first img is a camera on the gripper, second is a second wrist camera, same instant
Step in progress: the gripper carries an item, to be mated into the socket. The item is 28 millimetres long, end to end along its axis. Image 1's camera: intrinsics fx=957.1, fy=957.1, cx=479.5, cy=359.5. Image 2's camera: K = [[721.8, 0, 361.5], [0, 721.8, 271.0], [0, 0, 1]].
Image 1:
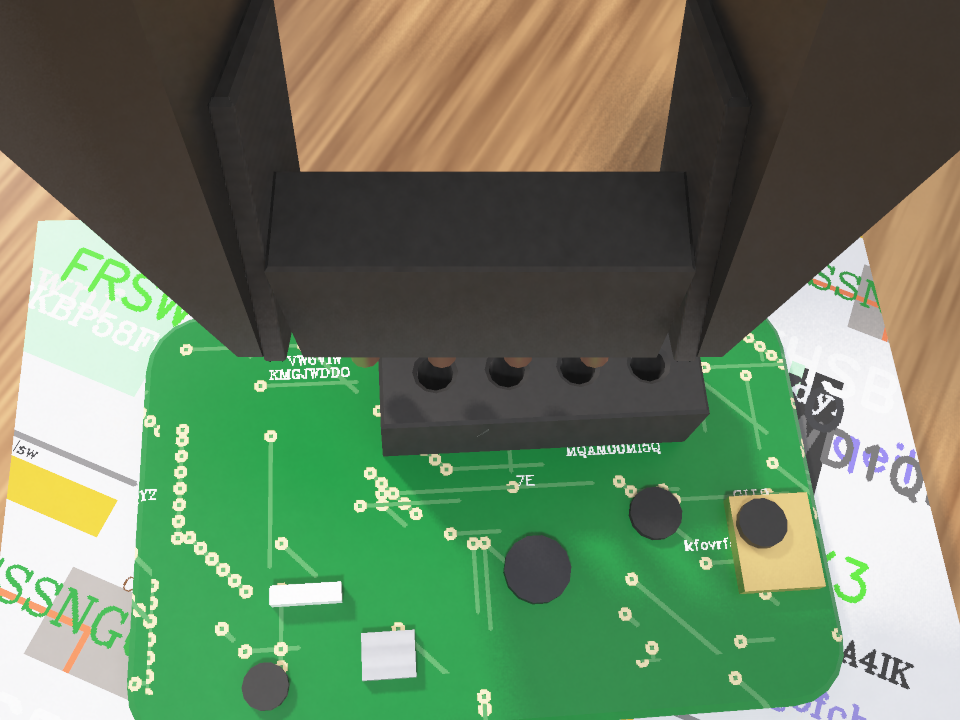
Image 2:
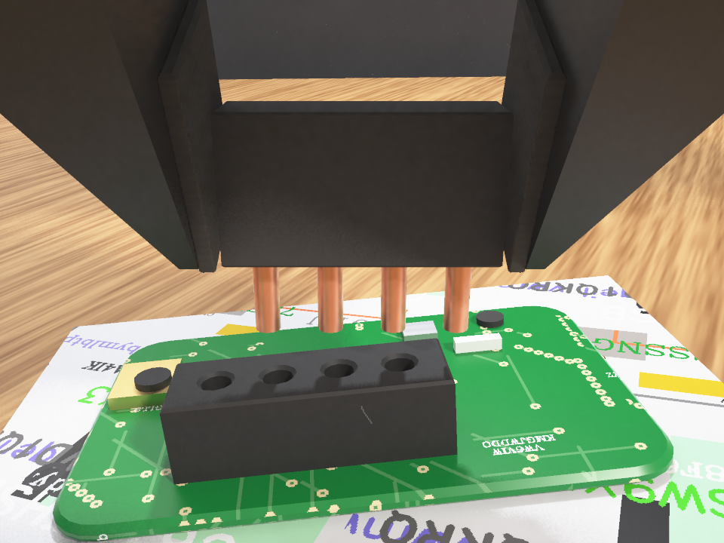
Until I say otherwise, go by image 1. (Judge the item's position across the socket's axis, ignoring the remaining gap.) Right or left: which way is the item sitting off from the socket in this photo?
left

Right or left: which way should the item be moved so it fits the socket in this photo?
right

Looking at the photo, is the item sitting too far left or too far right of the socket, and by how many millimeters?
Too far left, 7 mm

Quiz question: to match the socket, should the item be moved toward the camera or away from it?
Away from it

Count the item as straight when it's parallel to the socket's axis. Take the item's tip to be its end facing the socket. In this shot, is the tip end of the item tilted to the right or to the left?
It's tilted to the right.

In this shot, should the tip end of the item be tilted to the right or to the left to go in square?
It should be tilted to the left.

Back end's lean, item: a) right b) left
b

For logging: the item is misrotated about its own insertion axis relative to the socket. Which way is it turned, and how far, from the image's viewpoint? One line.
clockwise 4 degrees

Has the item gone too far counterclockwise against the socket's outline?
No

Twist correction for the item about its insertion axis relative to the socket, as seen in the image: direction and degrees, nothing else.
counterclockwise 4°
